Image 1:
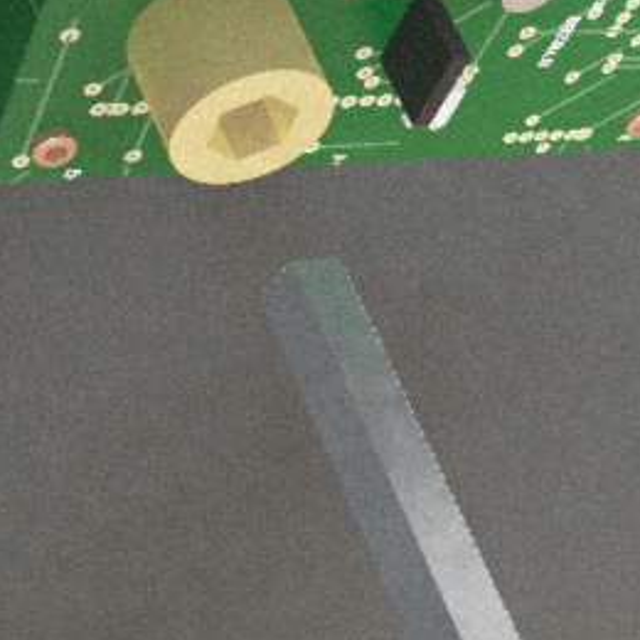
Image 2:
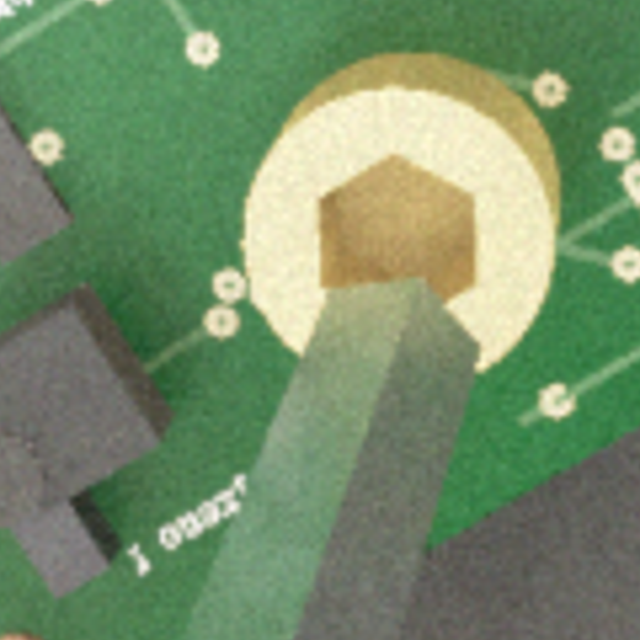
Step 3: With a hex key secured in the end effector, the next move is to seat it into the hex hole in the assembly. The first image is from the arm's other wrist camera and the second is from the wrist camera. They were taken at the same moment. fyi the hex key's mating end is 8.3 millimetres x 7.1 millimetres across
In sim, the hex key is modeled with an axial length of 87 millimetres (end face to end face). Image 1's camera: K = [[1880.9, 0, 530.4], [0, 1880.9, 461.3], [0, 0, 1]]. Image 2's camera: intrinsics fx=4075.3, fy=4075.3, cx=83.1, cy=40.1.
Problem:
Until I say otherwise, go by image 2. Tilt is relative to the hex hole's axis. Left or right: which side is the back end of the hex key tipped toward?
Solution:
Left
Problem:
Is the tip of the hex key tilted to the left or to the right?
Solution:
The tip is tilted to the right.
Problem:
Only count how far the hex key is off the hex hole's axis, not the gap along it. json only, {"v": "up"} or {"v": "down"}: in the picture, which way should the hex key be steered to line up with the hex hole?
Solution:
{"v": "up"}
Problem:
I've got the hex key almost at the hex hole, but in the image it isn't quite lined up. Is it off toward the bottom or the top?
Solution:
bottom
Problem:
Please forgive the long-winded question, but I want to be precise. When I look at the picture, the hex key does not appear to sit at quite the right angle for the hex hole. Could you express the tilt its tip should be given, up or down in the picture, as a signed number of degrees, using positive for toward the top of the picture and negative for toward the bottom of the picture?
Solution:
-6°
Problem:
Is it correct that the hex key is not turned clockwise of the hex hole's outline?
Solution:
No
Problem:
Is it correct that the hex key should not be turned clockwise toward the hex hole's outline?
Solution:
Yes
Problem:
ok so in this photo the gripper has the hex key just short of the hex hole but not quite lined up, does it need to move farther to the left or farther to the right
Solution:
farther to the left
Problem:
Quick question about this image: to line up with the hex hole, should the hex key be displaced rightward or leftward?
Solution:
It should be displaced leftward.
